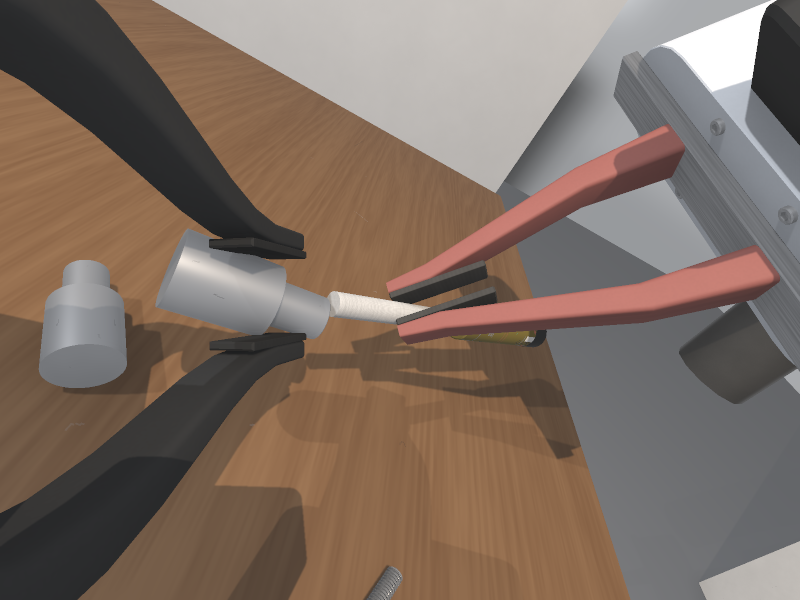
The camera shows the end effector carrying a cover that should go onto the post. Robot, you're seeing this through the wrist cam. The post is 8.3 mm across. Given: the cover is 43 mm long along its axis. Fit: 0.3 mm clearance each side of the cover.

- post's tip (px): (332, 303)
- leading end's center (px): (319, 318)
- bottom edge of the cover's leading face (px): (312, 339)
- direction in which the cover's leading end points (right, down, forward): [0.77, 0.33, 0.54]
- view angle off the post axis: 57°
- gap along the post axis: 0.35 cm
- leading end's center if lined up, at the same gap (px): (323, 302)
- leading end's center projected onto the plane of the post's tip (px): (328, 319)
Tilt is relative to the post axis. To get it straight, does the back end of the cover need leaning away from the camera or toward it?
Toward the camera
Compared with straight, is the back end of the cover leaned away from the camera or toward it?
Away from the camera
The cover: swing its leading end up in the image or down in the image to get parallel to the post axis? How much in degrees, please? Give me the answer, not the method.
up, 12°
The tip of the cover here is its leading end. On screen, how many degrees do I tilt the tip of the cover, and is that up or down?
12°, up
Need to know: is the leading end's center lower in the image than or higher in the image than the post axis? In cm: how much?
lower, 0.51 cm
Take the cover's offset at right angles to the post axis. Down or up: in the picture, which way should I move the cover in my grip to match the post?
up
